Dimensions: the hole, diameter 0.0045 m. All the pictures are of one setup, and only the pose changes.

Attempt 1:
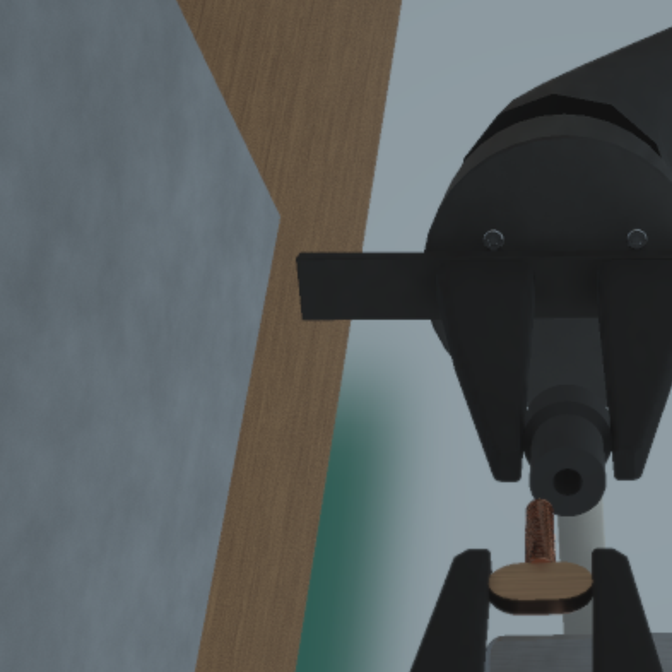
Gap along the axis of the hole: 11 mm

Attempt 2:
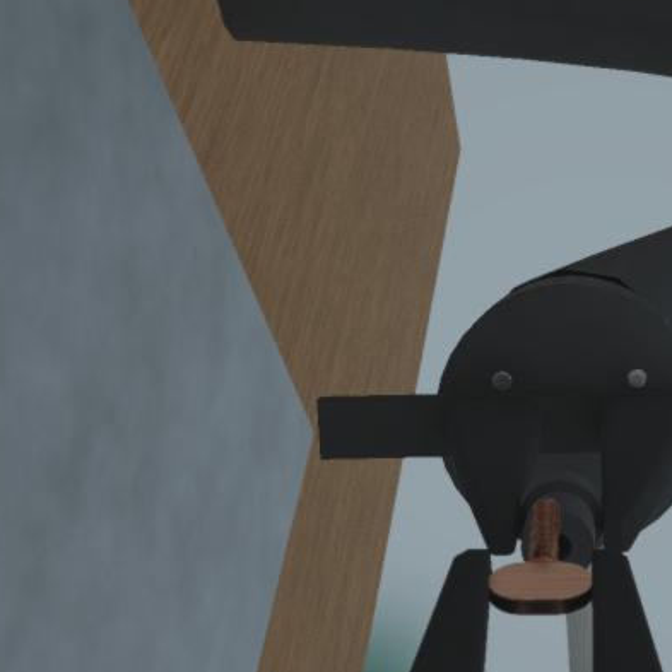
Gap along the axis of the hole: 17 mm

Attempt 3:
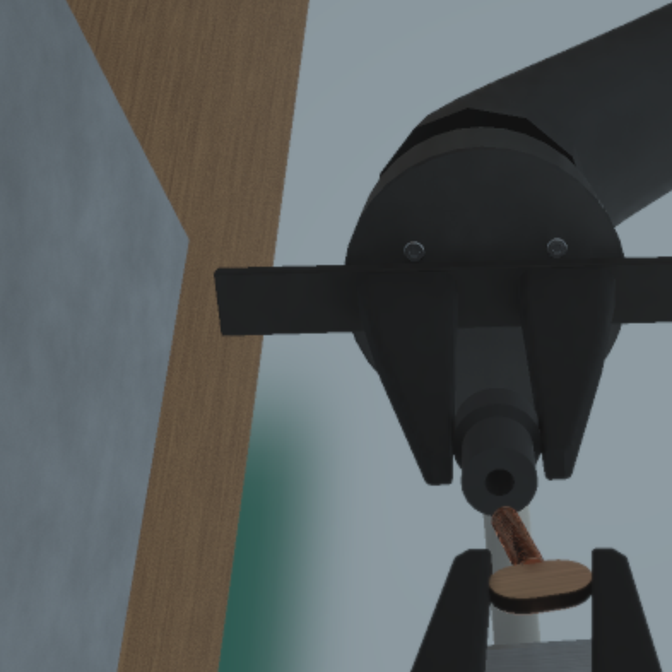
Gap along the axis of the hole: 14 mm

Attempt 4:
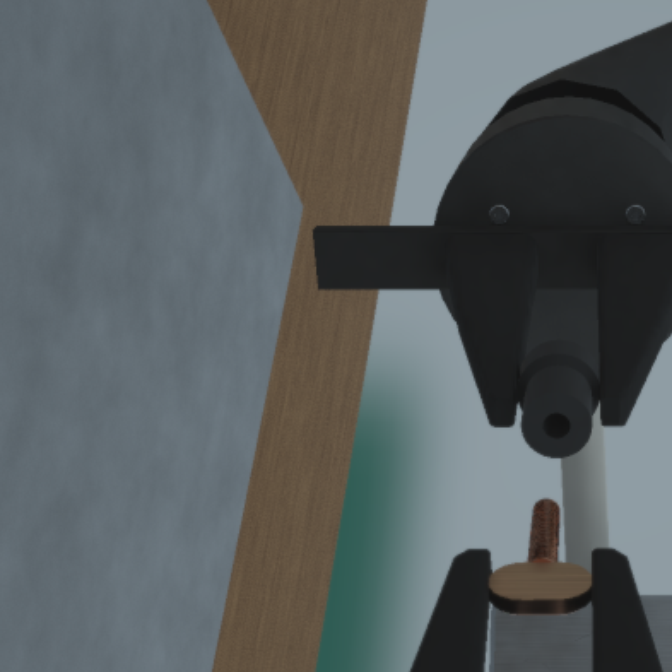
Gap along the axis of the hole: 28 mm

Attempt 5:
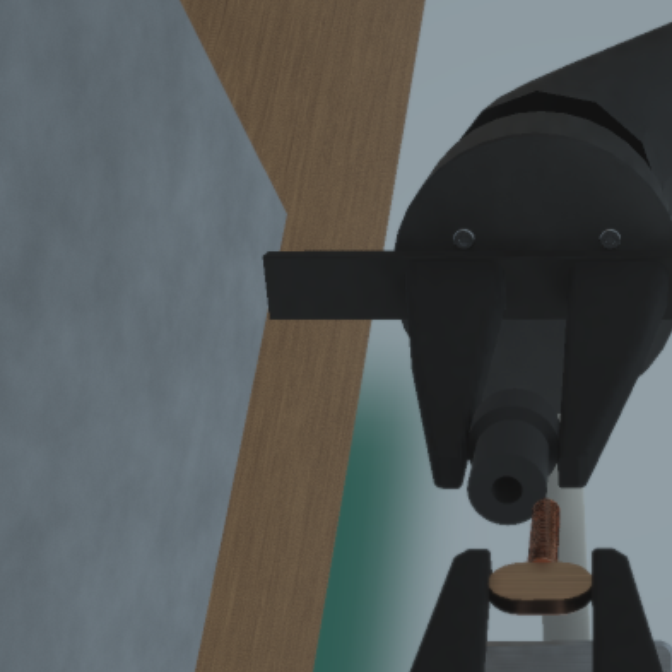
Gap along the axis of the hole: 6 mm

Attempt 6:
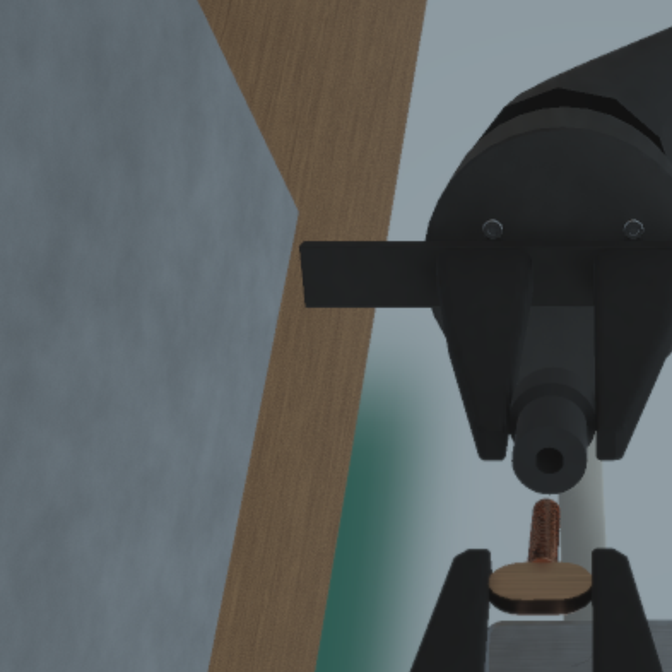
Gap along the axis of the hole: 17 mm

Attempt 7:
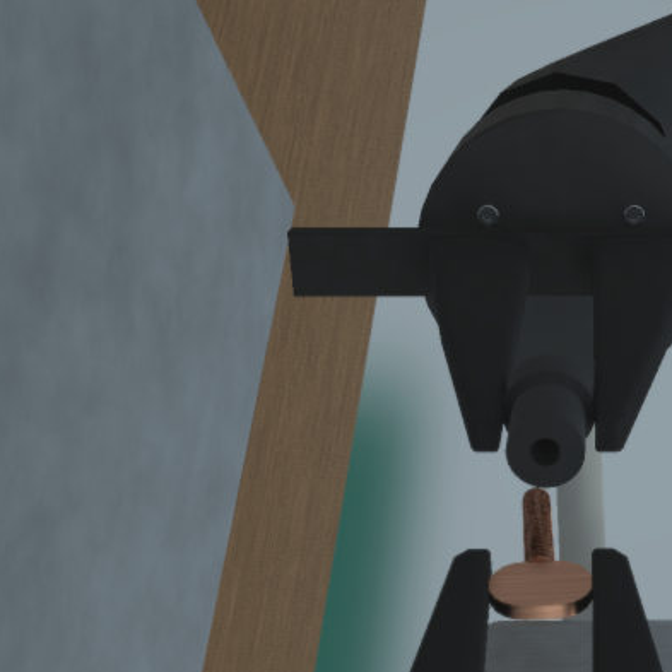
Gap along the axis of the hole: 8 mm

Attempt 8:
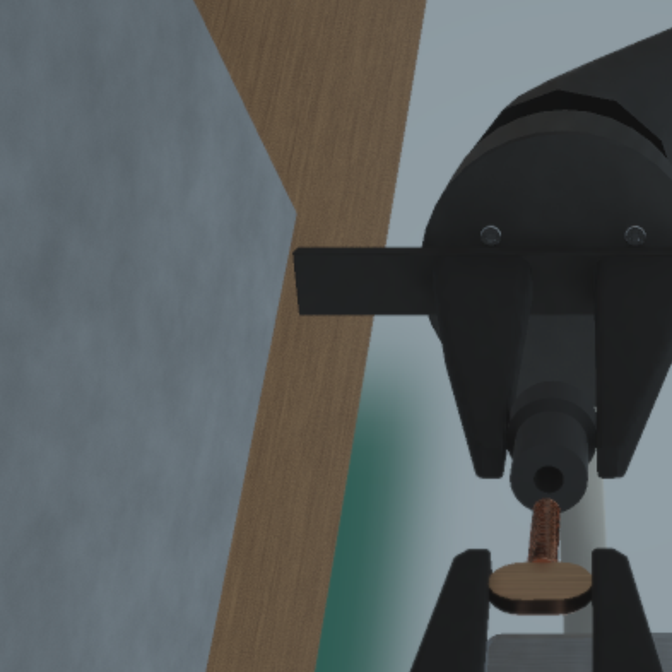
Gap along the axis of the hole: 10 mm
